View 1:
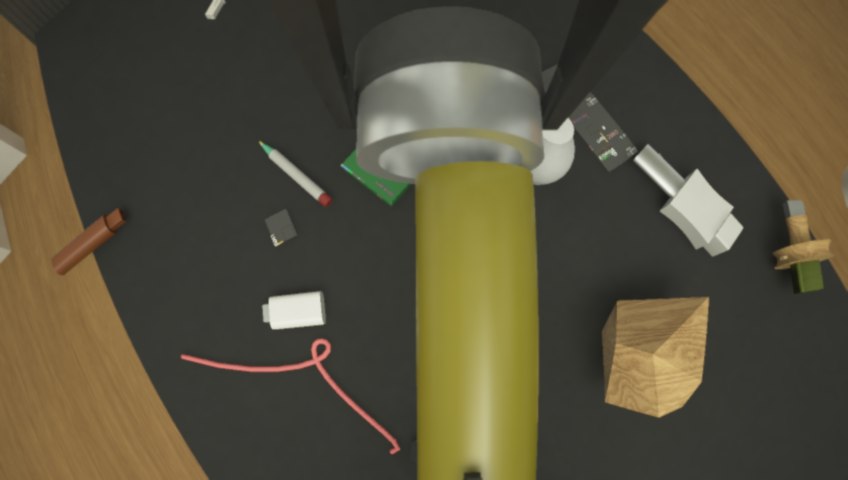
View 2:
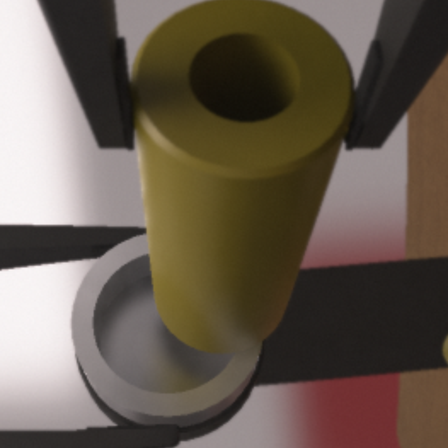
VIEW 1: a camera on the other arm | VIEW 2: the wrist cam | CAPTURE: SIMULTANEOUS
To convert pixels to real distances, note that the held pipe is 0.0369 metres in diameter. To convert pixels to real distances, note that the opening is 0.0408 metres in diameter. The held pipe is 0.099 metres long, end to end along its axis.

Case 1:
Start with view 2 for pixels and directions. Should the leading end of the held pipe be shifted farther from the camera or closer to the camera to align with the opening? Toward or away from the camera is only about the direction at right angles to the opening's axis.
closer
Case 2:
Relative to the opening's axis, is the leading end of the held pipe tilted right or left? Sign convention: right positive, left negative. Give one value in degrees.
0
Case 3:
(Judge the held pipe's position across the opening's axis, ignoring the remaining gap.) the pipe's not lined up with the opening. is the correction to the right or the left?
to the left
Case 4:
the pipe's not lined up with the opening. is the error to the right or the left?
to the right
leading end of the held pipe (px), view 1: [474, 178]
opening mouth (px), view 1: [450, 162]
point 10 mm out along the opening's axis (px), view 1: [451, 196]
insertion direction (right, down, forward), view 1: [-0.01, -0.99, 0.14]
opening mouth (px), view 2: [167, 320]
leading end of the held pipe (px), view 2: [221, 289]
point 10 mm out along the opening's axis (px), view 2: [166, 308]
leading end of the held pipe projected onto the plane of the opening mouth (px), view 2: [221, 290]
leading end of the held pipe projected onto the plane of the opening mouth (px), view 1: [474, 176]
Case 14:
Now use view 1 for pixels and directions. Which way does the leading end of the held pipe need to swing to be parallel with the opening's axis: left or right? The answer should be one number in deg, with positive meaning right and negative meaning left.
0
